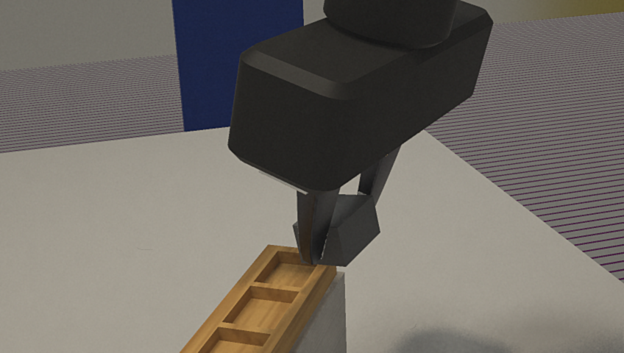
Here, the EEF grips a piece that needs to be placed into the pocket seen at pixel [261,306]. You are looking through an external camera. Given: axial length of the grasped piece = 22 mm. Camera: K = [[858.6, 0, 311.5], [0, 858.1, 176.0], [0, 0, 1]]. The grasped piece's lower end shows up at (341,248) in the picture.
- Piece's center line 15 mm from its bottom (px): (335,221)
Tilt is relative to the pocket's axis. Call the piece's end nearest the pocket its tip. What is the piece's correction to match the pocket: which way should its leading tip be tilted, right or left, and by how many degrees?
Left, 10 degrees
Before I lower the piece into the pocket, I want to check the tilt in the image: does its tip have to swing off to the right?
No
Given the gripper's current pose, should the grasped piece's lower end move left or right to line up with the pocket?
Left
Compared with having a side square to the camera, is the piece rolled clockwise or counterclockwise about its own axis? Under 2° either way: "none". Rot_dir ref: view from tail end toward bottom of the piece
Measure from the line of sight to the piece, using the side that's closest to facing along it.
Clockwise
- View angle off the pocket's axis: 60°
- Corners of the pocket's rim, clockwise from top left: (250,285), (299,291), (274,329), (221,322)
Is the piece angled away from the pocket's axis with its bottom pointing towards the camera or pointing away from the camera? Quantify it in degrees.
Towards, 1°
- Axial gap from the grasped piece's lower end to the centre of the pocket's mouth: 22.2 mm
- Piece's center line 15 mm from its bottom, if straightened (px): (341,220)
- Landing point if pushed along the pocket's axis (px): (342,287)
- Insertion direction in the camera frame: [0.04, 0.93, 0.36]
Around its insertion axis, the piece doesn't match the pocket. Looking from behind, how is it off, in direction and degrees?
Clockwise by 14°
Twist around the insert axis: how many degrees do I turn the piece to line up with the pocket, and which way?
14°, counterclockwise
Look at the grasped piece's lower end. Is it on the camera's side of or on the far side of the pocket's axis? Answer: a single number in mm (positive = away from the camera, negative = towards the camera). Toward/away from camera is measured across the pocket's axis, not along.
15.7
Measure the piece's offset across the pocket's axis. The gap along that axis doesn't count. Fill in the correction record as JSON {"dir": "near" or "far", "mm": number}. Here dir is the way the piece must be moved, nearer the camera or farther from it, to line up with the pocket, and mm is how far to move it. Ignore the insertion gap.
{"dir": "near", "mm": 15.7}
